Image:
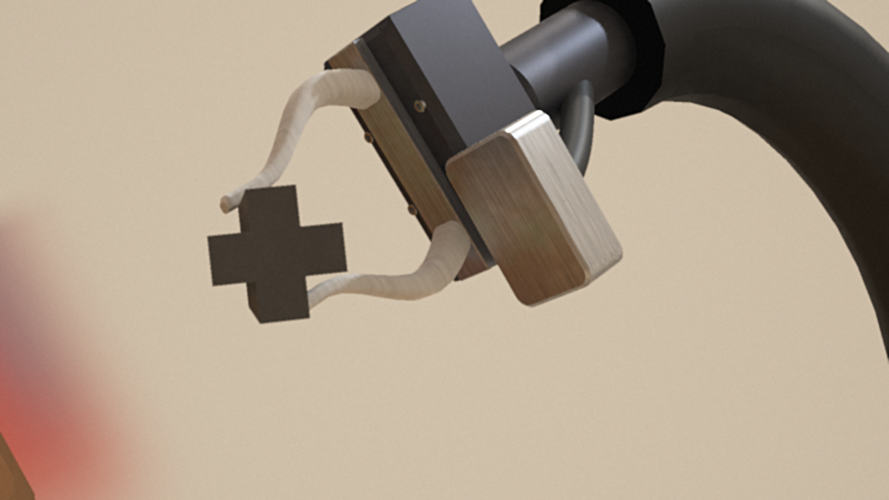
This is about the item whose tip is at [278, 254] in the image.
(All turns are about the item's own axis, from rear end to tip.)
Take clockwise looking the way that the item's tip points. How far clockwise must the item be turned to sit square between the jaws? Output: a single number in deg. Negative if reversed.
+25

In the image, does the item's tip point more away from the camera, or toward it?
toward

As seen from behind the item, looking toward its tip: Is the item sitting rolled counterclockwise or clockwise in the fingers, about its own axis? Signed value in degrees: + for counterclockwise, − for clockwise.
+25
